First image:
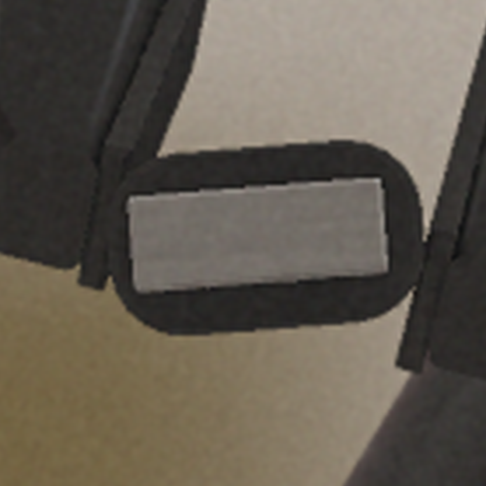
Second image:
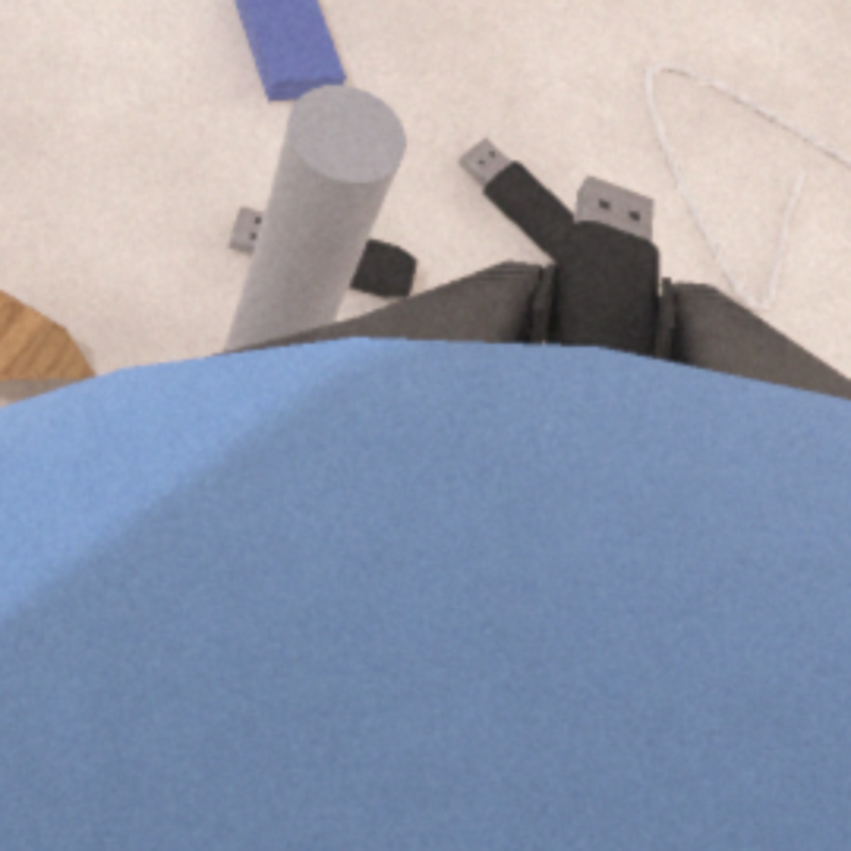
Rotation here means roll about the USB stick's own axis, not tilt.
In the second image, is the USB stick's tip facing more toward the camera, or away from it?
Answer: Away
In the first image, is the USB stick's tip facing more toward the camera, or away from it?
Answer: Toward
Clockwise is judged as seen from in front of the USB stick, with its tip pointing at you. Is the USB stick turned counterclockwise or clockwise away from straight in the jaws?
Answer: Counterclockwise
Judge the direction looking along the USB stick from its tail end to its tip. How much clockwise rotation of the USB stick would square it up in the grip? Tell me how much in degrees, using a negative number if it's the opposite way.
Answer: -19
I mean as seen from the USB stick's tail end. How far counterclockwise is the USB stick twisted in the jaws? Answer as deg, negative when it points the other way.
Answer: -19
